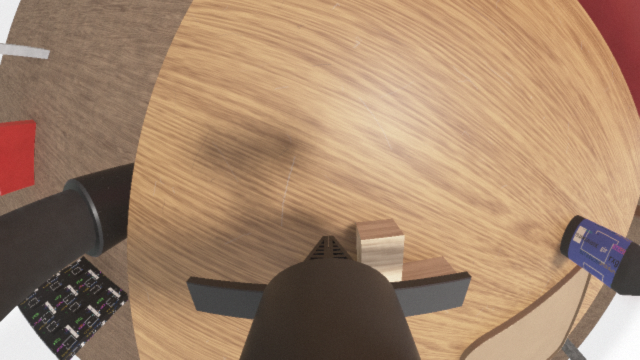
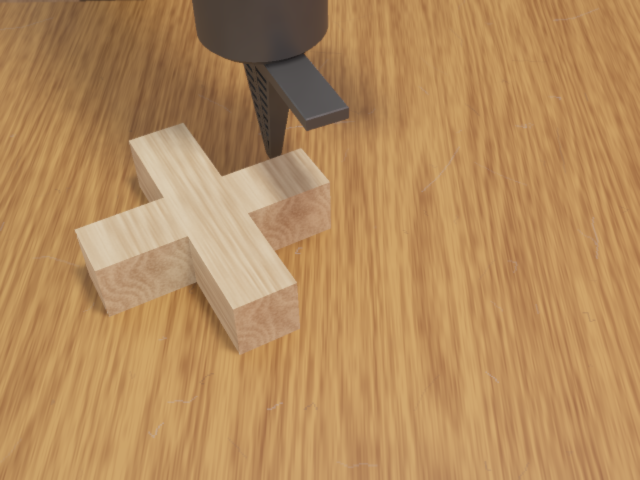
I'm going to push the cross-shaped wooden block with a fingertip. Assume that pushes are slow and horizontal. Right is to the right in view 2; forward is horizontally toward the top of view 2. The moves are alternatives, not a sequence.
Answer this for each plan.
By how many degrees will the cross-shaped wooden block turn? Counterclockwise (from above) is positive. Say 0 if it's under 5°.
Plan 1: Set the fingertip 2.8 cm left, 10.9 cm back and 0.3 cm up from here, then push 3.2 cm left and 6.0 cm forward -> -34
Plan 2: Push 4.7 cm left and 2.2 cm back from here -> 18
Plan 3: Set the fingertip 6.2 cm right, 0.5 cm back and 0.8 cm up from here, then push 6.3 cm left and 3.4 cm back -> 0
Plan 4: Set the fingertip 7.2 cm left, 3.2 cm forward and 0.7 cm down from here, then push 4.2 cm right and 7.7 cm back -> 0
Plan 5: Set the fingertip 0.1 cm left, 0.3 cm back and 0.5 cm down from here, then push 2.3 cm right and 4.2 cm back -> -31
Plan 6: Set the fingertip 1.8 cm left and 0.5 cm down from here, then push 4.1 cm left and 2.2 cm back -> 26
